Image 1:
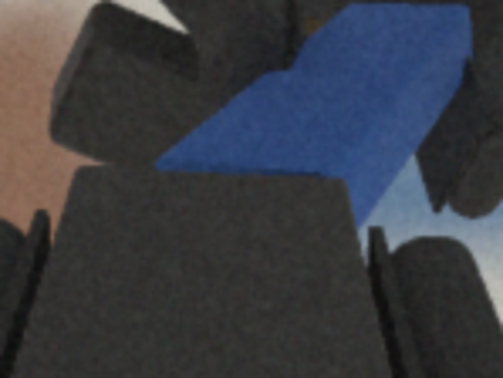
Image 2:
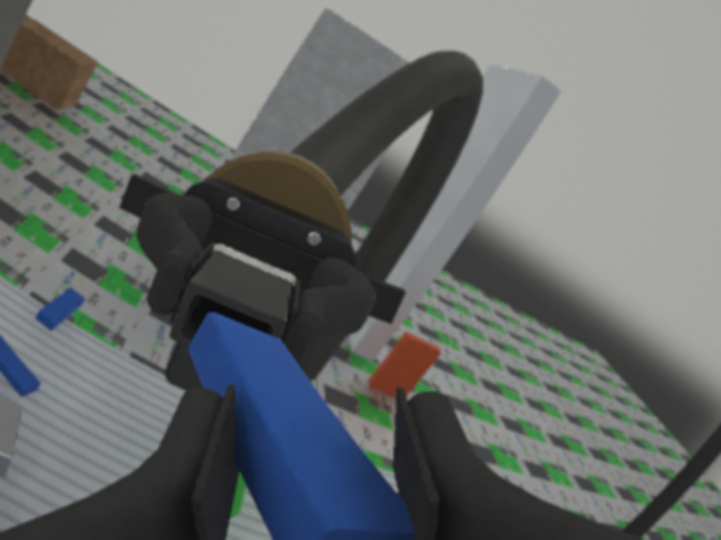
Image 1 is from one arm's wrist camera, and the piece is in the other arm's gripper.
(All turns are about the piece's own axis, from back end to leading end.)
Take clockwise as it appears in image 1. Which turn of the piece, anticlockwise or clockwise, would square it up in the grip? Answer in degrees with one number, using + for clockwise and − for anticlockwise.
33
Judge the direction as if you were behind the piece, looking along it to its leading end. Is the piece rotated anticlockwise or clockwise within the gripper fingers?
clockwise
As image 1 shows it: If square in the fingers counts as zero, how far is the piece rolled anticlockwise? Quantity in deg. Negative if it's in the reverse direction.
33
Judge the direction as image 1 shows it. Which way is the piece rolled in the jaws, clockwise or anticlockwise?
anticlockwise
